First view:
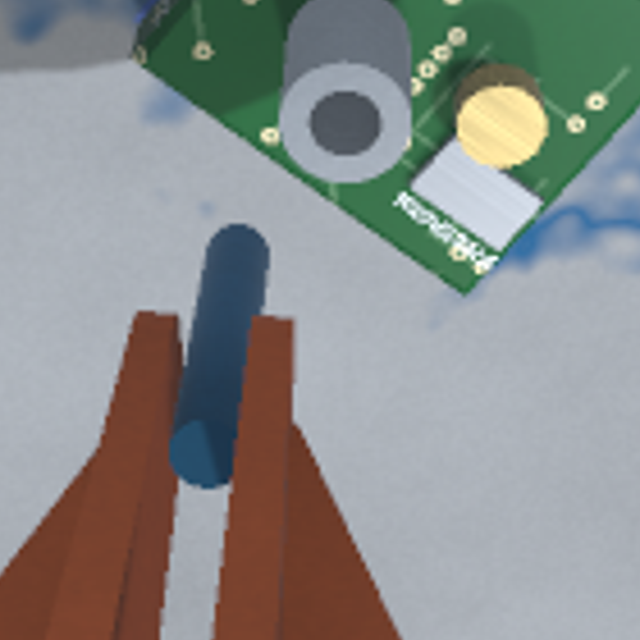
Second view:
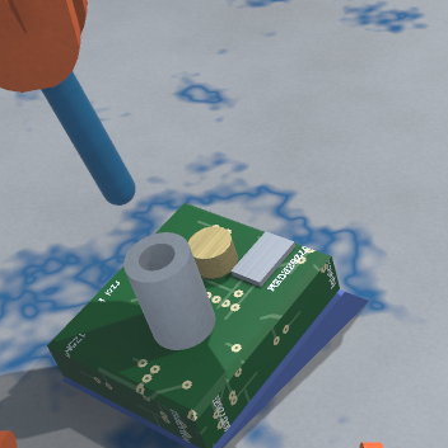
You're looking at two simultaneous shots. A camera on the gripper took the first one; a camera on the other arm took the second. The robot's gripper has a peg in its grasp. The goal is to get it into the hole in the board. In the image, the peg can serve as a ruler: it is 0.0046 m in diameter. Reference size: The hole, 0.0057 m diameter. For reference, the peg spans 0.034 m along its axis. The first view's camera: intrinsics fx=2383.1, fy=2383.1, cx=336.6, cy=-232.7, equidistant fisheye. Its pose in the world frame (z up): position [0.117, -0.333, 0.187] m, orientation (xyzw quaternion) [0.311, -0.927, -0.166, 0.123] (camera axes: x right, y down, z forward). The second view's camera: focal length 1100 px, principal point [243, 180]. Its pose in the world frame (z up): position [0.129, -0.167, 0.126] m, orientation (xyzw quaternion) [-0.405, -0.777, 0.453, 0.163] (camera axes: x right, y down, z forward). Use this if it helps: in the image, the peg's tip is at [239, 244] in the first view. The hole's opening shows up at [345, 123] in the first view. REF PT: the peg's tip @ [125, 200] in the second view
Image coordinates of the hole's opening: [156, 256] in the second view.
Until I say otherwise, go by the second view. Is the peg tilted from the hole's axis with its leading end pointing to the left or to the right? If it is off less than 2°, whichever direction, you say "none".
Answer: Right
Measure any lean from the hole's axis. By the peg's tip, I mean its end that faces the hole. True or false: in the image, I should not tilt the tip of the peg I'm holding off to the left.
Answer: False
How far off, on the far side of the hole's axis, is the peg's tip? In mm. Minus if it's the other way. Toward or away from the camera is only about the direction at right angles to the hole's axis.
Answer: -7.3
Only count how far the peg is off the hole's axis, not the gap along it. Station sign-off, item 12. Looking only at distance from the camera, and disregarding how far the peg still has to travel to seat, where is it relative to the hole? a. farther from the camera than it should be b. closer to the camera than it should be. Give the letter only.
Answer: b
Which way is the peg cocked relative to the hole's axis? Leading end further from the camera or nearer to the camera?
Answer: Nearer
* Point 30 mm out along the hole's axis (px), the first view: [337, 310]
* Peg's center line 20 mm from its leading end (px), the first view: [221, 357]
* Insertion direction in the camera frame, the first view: [0.02, -0.28, 0.96]
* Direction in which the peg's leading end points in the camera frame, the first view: [0.02, -0.17, 0.98]
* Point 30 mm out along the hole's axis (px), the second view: [94, 103]
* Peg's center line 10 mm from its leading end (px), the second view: [94, 146]
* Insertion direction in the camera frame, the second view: [0.23, 0.73, 0.64]
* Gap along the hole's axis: 18.4 mm
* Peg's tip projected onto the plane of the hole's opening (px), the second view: [162, 290]
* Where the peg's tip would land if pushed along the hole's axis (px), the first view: [252, 135]
